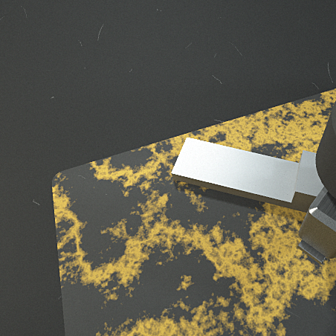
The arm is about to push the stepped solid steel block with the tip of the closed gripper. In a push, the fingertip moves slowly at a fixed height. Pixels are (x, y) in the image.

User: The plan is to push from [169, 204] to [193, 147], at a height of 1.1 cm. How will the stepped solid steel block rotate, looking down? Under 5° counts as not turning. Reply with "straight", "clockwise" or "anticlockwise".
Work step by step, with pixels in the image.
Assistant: In the image, it goes mostly up.
The center of mass is at [266, 176].
The push's line passes left of the center of mass.
Pushing up, left of the center of mass, turns it clockwise.
Answer: clockwise
